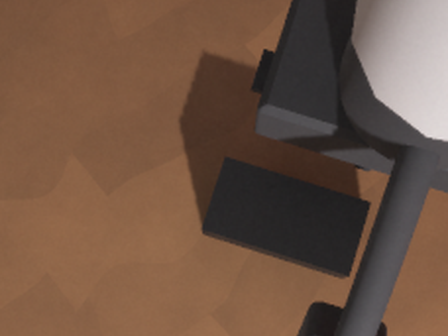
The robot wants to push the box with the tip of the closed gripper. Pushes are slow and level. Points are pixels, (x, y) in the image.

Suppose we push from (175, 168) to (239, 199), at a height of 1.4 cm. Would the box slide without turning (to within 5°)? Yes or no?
Yes
